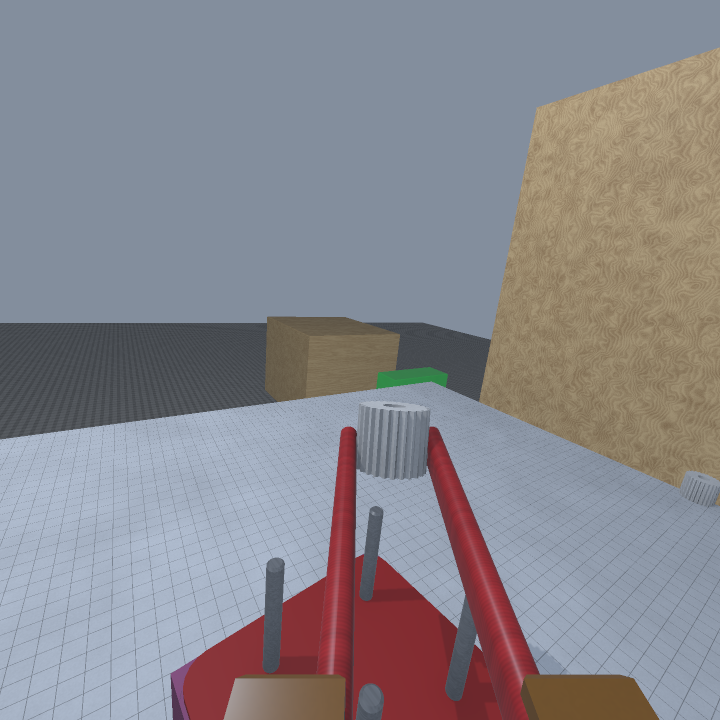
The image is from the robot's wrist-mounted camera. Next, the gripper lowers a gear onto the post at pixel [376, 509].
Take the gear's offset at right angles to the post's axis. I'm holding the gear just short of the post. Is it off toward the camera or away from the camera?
It's off toward the camera.

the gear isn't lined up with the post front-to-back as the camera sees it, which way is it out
forward, toward the camera

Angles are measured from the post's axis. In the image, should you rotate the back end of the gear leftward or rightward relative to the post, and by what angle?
Rightward, 4°

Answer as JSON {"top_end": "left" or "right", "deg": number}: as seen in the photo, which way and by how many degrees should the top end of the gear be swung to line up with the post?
{"top_end": "right", "deg": 4}

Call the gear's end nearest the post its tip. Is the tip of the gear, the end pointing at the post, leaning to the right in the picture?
Yes

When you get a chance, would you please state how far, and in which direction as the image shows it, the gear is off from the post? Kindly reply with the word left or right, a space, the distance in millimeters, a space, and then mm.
right 2.9 mm

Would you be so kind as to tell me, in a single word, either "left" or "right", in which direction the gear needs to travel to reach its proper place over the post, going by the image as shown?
left

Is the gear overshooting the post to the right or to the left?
right

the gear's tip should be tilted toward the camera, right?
no

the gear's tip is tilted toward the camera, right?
yes
